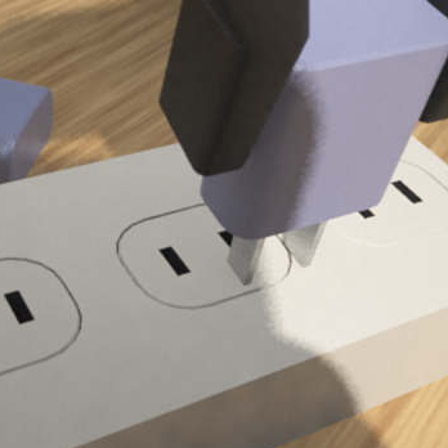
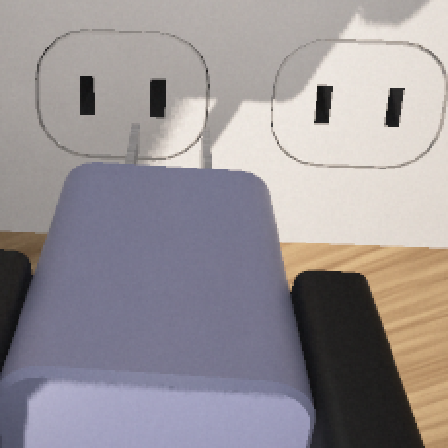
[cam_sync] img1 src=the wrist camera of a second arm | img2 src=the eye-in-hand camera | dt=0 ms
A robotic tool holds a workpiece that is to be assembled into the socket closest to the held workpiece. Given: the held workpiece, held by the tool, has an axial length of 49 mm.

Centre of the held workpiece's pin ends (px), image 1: (268, 264)
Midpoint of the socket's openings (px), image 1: (204, 251)
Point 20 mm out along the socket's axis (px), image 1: (220, 162)
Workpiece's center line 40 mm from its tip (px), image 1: (331, 76)
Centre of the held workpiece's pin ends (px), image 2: (170, 139)
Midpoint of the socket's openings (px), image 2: (122, 97)
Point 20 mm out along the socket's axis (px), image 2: (106, 159)
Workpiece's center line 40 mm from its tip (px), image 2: (157, 351)
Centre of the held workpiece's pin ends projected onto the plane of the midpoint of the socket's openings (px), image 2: (170, 138)
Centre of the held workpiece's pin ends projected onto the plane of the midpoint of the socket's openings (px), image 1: (267, 266)
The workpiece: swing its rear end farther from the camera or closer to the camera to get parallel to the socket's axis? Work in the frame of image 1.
Farther
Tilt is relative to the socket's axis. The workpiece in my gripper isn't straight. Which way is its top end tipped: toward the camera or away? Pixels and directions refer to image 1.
Toward the camera.
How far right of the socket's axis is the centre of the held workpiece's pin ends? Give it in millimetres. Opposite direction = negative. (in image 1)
12
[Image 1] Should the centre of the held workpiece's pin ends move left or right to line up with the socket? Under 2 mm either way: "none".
Left
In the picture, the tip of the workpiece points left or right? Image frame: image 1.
left
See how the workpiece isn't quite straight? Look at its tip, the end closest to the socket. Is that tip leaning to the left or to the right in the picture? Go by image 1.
Left
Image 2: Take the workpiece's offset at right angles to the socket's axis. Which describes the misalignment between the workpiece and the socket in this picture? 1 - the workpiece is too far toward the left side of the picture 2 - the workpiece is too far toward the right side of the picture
2
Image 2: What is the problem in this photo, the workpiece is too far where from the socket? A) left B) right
B
